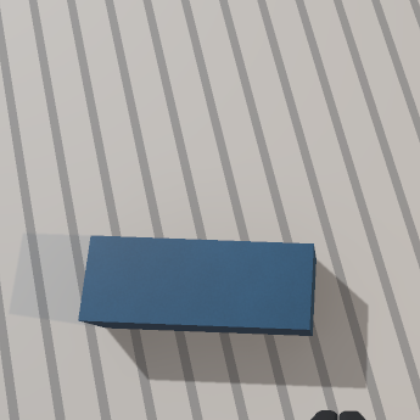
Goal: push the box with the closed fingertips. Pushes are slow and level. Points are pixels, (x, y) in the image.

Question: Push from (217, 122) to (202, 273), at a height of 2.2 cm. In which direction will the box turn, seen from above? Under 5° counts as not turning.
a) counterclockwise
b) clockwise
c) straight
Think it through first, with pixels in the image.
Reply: In the image, it goes mostly down.
The center of mass is at (205, 287). Projected to the push's height, it's at (201, 284).
The push's line passes through the center of mass.
Pushing down, through the center of mass, slides it with almost no turn.
Answer: c
